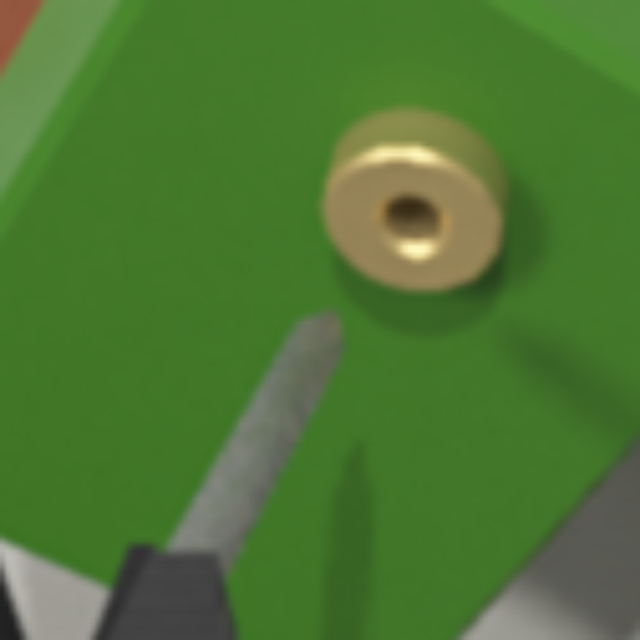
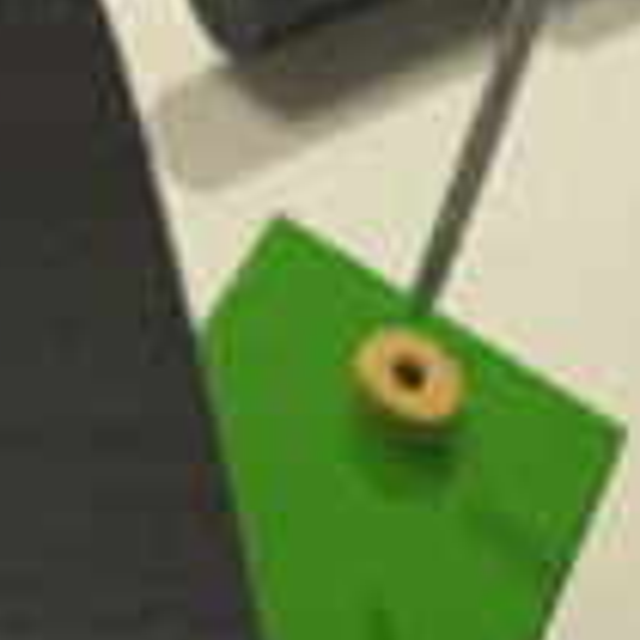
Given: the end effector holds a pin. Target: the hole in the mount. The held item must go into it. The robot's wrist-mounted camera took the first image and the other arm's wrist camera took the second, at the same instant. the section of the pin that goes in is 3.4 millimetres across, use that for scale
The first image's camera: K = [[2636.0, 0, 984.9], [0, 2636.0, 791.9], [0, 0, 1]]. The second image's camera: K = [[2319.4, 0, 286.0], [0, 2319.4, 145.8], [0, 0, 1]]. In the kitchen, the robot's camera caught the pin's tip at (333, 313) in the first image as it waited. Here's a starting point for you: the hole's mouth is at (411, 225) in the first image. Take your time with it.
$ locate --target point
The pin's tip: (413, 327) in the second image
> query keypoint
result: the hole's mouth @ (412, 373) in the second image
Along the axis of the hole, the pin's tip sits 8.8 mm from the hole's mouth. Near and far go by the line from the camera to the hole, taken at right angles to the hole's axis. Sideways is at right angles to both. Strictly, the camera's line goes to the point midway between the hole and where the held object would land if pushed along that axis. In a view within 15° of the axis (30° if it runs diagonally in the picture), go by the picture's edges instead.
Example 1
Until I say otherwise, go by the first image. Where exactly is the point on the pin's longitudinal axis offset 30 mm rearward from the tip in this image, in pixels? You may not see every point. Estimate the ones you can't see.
(227, 508)
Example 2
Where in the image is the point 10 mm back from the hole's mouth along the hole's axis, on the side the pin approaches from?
(393, 320)
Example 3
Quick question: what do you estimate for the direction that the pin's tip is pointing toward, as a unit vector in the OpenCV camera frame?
[-0.01, -0.52, 0.85]
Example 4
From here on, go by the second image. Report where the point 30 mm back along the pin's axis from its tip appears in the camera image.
(503, 83)
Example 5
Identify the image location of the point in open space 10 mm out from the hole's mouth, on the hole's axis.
(451, 319)
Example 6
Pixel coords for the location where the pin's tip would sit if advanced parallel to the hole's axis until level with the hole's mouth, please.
(379, 375)
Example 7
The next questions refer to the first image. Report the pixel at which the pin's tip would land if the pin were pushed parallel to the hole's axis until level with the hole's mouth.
(352, 230)
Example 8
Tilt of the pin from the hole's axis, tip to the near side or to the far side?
Far side
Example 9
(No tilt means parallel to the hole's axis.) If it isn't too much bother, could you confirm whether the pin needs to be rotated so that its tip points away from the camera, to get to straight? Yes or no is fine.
No
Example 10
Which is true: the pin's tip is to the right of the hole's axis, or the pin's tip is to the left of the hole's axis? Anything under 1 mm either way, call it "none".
Left
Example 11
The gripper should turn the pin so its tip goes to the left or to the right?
So the tip goes to the left.
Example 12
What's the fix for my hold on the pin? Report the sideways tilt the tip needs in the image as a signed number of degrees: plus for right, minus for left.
-6°
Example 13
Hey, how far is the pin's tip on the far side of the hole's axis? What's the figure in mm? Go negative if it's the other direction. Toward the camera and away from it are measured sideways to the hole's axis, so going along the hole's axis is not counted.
2
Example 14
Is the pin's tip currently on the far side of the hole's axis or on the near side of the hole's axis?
Far side
